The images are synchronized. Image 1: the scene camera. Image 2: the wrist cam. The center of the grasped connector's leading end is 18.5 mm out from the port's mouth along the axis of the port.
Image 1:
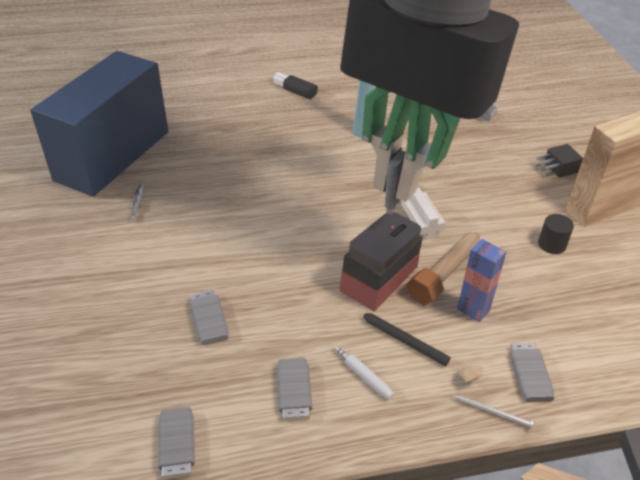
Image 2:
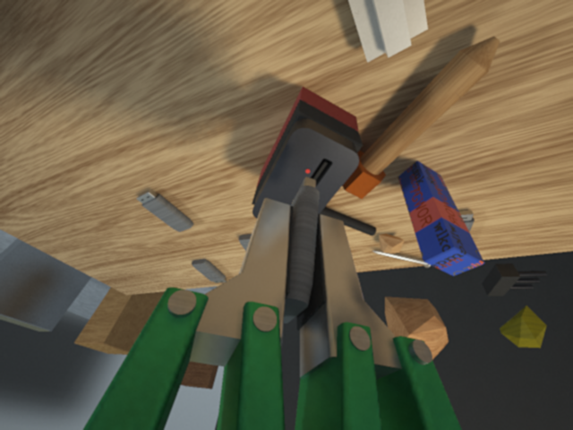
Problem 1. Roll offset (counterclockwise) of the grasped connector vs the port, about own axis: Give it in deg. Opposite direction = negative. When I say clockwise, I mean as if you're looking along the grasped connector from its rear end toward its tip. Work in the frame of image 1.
7
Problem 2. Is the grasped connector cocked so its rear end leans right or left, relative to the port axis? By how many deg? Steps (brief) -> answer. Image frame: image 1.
Tip at [393, 207]
30 mm back along its center line: [396, 176]
If it were straight, that would be at [399, 174]
The difference has a component of 2.5 px left
At about 1.38 px/mm, that's 2.5 / 1.38 = 1.8 mm
Its rear end leans asin(1.8 / 30) = 3° that way, so its tip points right
=> 3 degrees left
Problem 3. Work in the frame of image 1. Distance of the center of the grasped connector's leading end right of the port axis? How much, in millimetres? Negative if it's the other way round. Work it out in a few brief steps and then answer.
Tip at [393, 207], port at [398, 230]
Gap along the axis ≈ 18.5 mm
Pushed straight in, it lands at [390, 226]
Its miss has a component of 8.5 px left
Scale that way ≈ 1.3 px/mm
Offset = 8.5 / 1.3 = 6.5 mm
=> -6.5
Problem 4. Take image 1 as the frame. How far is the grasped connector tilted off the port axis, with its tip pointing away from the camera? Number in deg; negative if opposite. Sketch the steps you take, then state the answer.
If it were straight, the grasped connector would be seen about 54° from end-on
It's seen about 48° from end-on
Its rear end leans 54 - 48 = 6° toward the camera, so its tip points away from the camera
=> 6
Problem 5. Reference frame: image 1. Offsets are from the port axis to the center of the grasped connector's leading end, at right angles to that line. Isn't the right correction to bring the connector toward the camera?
Yes
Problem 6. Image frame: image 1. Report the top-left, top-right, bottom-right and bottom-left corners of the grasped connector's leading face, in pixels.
[396, 199], [401, 201], [390, 215], [385, 213]
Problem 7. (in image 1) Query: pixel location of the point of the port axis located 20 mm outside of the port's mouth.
[402, 209]
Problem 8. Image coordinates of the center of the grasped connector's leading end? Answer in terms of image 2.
[302, 194]
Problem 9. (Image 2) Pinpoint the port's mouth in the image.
[317, 175]
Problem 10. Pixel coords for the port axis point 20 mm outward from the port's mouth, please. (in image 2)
[318, 203]
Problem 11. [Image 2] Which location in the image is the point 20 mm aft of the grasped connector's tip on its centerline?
[296, 233]
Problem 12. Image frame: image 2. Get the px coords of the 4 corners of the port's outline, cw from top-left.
[323, 157], [333, 162], [312, 191], [303, 187]
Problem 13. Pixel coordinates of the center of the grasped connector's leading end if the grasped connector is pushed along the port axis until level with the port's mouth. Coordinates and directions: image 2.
[303, 169]
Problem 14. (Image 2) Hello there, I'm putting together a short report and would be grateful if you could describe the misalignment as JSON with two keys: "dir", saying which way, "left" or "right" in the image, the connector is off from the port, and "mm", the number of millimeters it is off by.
{"dir": "left", "mm": 6.4}
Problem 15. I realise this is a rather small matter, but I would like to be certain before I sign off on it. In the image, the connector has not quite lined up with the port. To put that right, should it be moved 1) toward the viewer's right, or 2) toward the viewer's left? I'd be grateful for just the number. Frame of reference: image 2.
1
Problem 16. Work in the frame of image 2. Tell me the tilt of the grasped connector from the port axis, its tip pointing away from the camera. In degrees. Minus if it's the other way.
-5
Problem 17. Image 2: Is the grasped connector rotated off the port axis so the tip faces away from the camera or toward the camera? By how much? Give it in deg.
5 degrees toward
